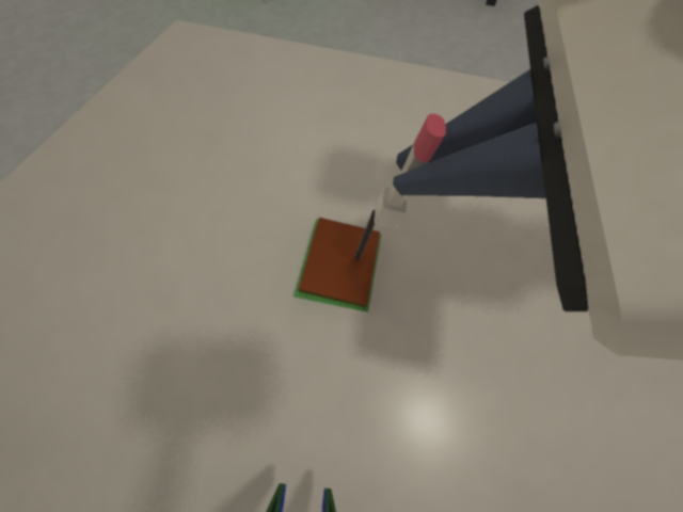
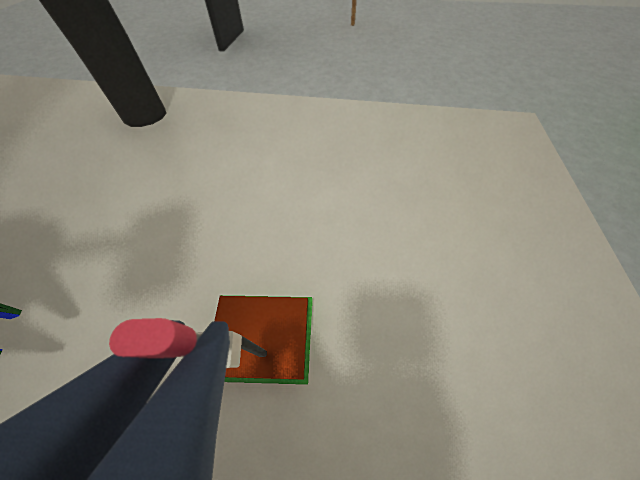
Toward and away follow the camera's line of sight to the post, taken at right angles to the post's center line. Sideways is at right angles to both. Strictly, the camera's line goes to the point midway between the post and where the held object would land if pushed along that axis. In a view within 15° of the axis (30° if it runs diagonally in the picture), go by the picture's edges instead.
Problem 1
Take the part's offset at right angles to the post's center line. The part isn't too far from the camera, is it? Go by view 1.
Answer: No, it isn't.
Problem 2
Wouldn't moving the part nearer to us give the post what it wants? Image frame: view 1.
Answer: No
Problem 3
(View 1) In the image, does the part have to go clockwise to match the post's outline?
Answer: Yes.
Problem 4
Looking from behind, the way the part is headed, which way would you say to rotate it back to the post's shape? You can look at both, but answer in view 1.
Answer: Clockwise.
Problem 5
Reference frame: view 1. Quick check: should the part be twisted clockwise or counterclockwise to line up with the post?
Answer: clockwise
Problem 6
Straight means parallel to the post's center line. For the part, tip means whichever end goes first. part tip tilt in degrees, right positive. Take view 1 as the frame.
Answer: -2
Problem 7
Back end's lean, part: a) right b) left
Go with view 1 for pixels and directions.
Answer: a
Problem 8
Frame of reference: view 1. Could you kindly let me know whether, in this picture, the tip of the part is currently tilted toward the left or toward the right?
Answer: The tip is tilted toward the left.
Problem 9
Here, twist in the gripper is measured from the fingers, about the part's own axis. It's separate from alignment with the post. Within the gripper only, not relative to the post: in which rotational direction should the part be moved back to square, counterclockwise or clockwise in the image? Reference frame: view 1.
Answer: Clockwise
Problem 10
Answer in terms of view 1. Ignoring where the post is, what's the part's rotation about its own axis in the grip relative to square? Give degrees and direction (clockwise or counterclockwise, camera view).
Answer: 4° counterclockwise
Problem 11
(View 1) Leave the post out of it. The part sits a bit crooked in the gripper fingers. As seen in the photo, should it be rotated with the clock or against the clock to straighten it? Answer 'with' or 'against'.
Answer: with
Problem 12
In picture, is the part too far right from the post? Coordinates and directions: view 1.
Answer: Yes
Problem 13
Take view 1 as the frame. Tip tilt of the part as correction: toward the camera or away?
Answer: As correction, the tip should be tilted 4° away from the camera.
